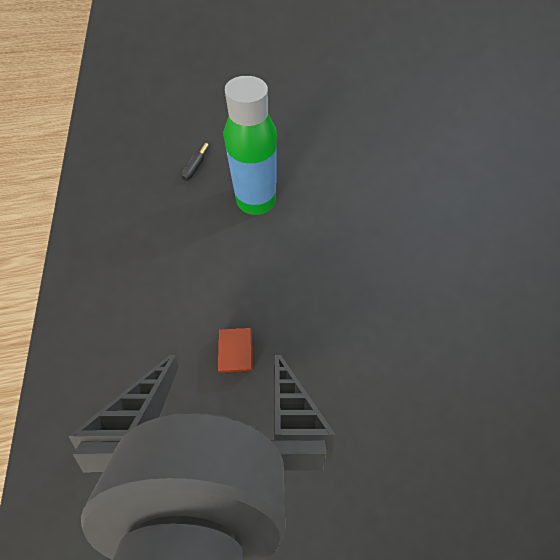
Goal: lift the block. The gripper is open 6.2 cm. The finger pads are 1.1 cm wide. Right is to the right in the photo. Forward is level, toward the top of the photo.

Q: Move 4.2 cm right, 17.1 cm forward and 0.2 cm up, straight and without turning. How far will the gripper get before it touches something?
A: About 14.7 cm
